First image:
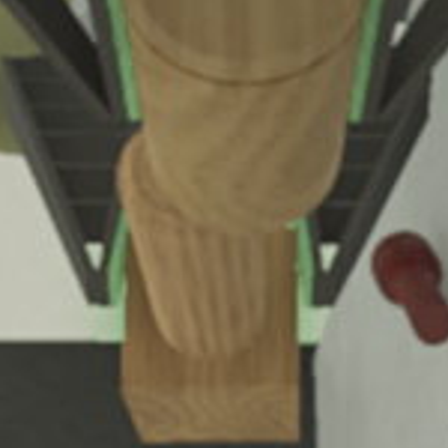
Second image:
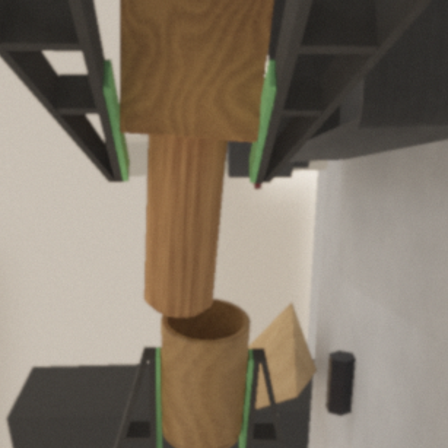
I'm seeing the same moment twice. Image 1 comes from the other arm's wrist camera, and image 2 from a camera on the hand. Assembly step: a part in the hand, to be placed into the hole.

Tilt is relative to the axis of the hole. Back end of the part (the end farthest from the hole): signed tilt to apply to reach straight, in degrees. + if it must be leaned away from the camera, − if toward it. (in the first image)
4°
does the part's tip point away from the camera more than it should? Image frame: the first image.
yes
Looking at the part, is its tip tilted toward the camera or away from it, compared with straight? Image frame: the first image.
away
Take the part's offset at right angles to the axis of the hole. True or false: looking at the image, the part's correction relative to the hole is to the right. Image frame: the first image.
True
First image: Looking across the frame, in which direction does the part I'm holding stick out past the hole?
To the left.
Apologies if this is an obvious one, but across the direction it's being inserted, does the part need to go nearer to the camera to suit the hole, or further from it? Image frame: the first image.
further
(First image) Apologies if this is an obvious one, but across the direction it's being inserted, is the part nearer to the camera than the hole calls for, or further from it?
nearer
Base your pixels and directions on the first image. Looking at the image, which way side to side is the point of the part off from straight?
Left
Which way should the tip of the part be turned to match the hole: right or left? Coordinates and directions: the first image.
Right
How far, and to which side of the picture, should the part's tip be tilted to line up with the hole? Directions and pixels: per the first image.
2° to the right
